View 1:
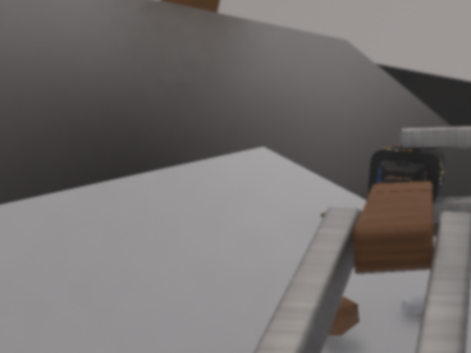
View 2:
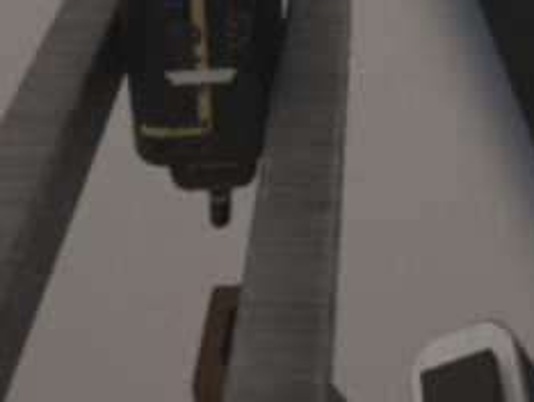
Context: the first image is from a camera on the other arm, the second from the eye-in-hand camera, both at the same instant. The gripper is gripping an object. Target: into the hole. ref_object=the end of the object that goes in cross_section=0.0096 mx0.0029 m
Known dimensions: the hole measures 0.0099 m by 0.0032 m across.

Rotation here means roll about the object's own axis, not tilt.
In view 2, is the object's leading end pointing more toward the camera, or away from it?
Away
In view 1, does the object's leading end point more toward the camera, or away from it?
Toward
